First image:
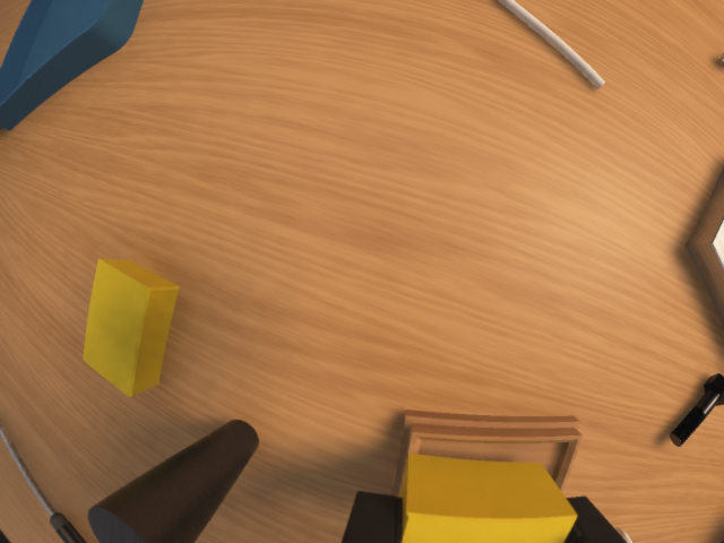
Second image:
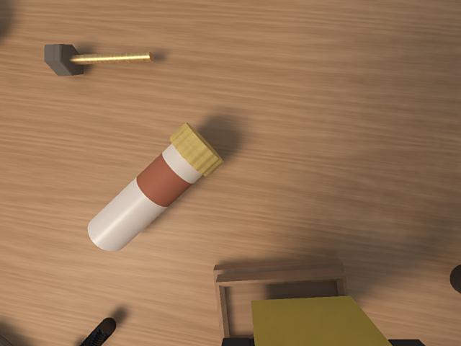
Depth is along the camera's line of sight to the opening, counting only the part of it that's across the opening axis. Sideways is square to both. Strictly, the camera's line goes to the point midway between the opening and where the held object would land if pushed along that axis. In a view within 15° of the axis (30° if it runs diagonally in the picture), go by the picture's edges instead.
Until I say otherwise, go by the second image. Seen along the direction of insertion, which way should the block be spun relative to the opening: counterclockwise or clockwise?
It should be spun counterclockwise.

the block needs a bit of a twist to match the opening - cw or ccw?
ccw

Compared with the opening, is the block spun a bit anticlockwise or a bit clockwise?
clockwise

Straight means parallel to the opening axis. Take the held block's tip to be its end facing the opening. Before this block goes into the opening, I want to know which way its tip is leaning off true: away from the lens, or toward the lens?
Toward the lens

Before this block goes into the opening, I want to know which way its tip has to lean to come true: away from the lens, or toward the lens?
Away from the lens

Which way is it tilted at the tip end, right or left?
left

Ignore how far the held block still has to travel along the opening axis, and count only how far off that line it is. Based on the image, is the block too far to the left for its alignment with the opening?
No

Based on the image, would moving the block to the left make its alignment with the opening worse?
No

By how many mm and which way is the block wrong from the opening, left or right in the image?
7 mm right
